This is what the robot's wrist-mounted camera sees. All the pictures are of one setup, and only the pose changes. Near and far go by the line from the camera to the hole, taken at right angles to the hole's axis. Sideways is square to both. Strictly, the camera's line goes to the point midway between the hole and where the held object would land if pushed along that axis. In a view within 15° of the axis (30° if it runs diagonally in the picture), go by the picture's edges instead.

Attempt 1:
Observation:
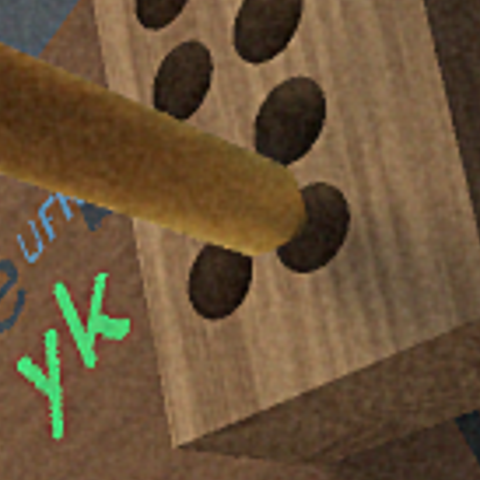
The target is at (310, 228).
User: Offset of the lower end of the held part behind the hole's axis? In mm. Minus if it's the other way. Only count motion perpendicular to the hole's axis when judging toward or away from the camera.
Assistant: 0.0

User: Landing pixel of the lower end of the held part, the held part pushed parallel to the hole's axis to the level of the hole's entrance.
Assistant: (310, 228)

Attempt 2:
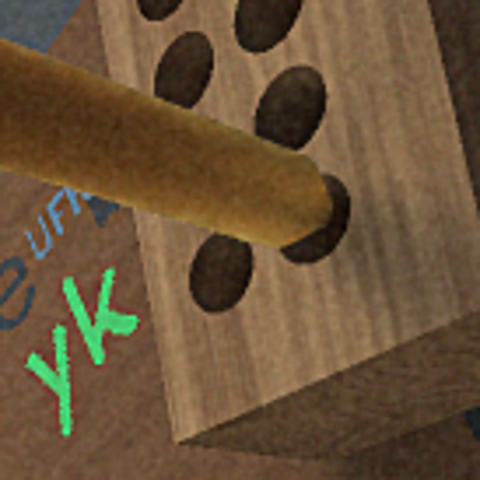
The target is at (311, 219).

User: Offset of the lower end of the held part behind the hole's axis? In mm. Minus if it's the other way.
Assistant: -1.9

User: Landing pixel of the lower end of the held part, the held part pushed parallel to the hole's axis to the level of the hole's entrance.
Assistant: (327, 216)

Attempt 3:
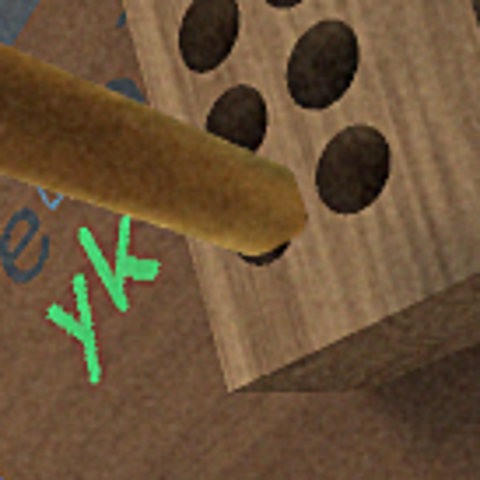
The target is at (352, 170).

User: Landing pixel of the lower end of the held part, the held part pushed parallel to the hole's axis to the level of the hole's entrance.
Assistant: (349, 231)

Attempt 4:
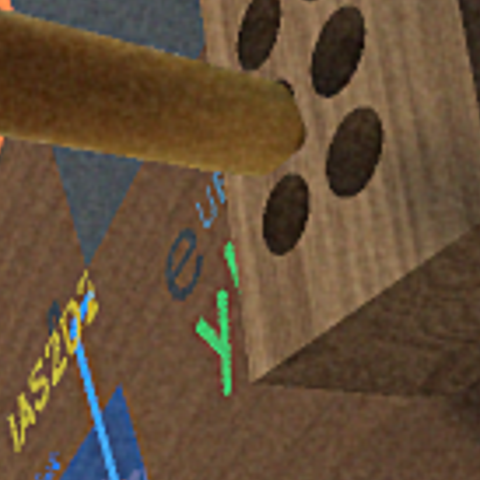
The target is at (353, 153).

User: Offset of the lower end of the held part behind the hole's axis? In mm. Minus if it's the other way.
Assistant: -1.3

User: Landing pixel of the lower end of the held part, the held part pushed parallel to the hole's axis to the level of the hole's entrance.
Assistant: (361, 149)

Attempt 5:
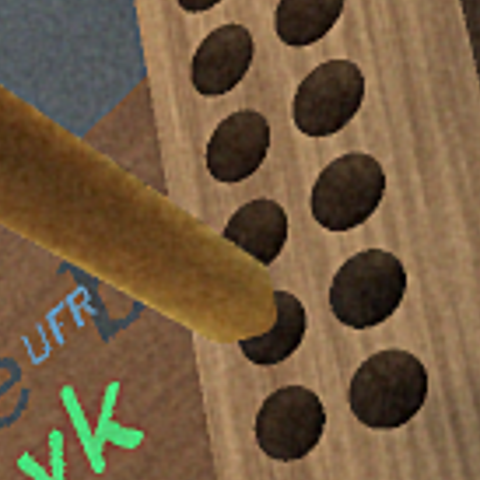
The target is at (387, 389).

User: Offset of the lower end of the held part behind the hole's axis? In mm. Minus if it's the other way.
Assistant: 8.5

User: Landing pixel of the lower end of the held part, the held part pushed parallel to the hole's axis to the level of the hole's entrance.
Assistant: (336, 356)

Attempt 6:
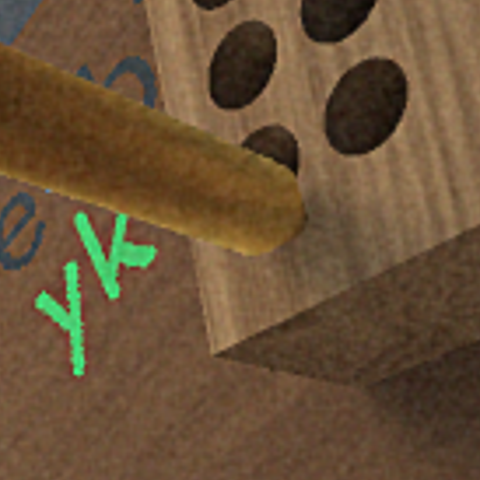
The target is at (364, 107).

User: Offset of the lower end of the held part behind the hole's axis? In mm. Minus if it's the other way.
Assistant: 1.8

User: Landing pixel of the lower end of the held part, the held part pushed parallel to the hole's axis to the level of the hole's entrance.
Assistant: (293, 221)
